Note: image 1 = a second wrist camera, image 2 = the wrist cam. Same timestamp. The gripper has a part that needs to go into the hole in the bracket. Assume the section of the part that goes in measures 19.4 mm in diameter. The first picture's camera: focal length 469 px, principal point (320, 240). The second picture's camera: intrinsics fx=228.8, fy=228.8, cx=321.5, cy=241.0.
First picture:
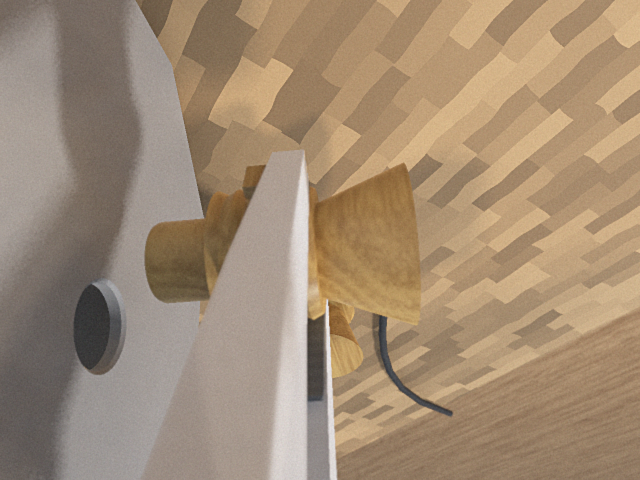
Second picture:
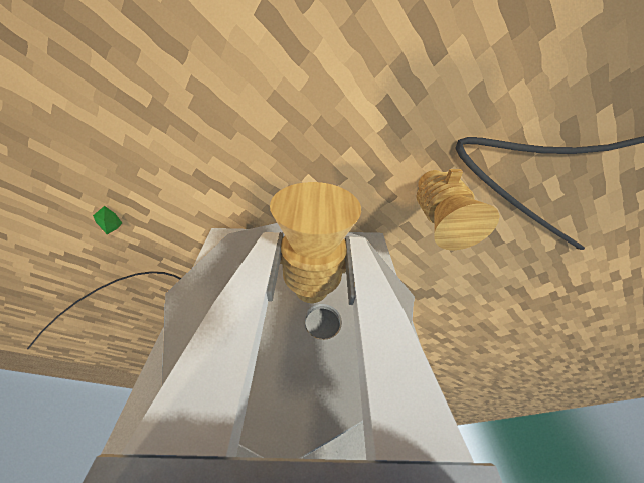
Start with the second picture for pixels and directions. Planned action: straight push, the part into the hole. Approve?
No. Move the part 8.3 mm to the right and 11.4 mm nearer to the camera. Then push it straight in.
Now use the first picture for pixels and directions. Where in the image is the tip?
(162, 262)
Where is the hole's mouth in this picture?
(102, 325)
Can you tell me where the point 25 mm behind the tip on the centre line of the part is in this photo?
(265, 254)
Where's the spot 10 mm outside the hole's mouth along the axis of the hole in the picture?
(143, 323)
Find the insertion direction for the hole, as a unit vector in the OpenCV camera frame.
[-0.99, 0.07, 0.09]
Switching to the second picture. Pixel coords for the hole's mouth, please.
(323, 320)
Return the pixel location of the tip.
(311, 289)
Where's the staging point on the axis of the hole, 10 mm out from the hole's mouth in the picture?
(324, 312)
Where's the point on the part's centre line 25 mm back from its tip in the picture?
(313, 260)
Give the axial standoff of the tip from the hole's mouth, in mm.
13.9 mm
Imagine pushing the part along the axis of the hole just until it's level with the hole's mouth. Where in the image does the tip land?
(310, 302)
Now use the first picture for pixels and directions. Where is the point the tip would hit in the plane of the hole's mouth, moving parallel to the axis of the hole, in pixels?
(106, 266)
